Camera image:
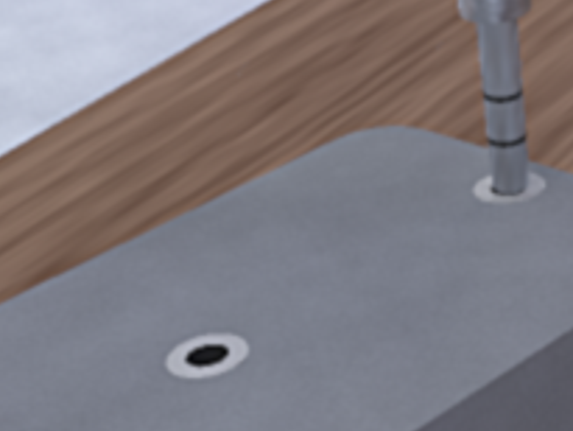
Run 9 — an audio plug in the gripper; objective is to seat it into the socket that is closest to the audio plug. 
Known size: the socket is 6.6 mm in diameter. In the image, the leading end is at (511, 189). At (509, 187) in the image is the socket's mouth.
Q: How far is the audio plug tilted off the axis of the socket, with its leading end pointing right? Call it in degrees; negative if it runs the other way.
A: -1
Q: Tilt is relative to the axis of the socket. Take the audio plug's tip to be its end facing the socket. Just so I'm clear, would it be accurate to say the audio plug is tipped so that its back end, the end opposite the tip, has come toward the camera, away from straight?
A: Yes
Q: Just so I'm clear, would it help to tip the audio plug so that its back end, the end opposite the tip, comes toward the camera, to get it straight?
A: No
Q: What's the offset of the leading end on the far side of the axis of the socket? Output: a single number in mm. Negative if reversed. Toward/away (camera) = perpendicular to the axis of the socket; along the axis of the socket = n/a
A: -2
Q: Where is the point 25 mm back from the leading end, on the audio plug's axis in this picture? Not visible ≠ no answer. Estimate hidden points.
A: (498, 41)
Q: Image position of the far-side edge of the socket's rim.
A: (508, 178)
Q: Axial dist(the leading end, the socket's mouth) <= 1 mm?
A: yes
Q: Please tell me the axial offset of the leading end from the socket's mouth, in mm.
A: 0 mm
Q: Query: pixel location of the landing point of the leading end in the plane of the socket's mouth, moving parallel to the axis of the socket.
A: (511, 190)
